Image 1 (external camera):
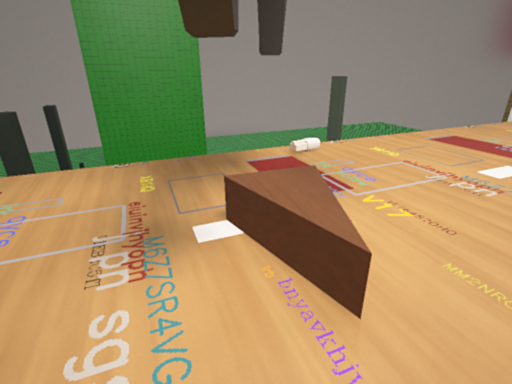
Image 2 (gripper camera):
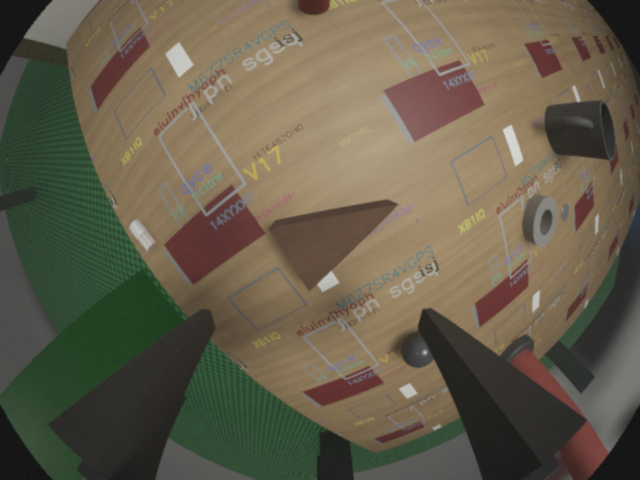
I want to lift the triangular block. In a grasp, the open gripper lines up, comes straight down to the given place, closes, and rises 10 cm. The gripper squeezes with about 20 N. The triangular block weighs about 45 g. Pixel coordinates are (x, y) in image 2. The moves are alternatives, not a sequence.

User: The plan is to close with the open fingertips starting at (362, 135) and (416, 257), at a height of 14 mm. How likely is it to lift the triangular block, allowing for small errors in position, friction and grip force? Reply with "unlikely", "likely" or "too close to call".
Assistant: likely

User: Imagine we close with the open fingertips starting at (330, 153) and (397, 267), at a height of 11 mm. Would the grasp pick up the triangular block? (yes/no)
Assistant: yes

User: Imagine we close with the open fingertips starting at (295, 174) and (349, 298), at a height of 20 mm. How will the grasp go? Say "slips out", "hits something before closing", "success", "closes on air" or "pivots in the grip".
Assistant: success

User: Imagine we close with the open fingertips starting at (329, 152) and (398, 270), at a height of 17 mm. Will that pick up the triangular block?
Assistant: Yes.

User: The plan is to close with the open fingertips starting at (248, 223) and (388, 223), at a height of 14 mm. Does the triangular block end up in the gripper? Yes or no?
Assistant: Yes

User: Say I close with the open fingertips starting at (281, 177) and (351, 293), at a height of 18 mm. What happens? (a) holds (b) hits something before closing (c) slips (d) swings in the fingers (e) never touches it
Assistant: a
